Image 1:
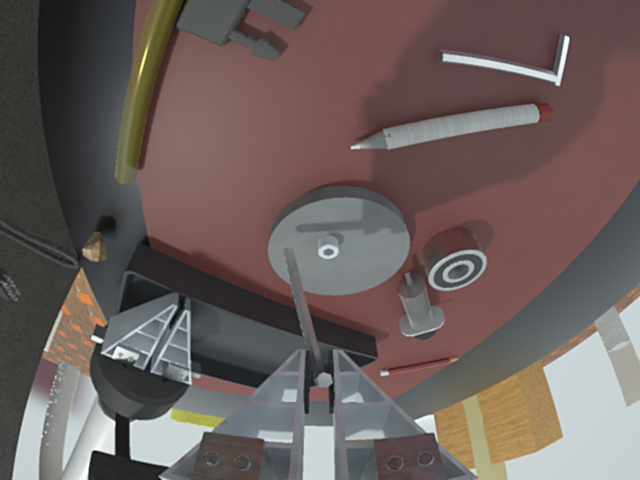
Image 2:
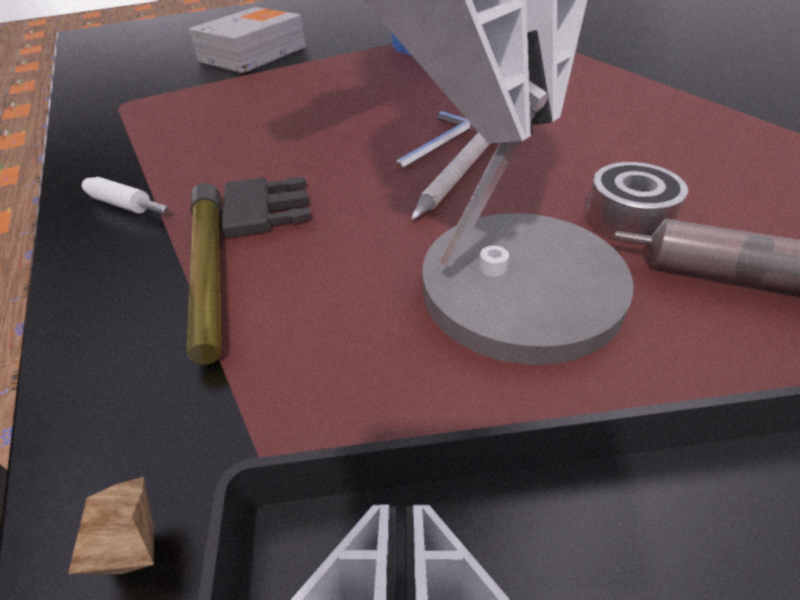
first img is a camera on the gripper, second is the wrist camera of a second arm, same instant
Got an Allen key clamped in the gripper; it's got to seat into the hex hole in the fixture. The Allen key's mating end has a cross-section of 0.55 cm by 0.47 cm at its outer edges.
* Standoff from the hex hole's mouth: 3.7 mm
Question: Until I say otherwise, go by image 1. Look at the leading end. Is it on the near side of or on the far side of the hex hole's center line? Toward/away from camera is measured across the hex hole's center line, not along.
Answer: Near side
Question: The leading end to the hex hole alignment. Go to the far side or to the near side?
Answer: Far side
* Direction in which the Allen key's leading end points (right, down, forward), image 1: [-0.25, -0.86, 0.45]
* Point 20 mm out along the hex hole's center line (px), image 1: (330, 285)
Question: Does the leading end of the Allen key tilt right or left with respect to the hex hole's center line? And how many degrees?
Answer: 13° left
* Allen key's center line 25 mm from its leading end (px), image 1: (300, 299)
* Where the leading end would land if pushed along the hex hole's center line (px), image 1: (288, 243)
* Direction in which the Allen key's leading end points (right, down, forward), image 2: [-0.32, 0.66, 0.68]
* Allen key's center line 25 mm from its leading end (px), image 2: (476, 205)
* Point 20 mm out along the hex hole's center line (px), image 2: (499, 206)
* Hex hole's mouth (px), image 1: (328, 252)
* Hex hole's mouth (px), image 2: (494, 253)
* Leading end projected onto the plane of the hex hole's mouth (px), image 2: (446, 270)
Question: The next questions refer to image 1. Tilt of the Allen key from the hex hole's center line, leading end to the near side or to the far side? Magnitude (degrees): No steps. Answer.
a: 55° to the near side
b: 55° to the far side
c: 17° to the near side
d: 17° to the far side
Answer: c
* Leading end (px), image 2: (446, 262)
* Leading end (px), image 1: (287, 249)
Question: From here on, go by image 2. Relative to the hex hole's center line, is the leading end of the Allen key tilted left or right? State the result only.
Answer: Left
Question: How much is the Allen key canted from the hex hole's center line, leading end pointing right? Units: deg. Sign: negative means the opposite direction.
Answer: -21
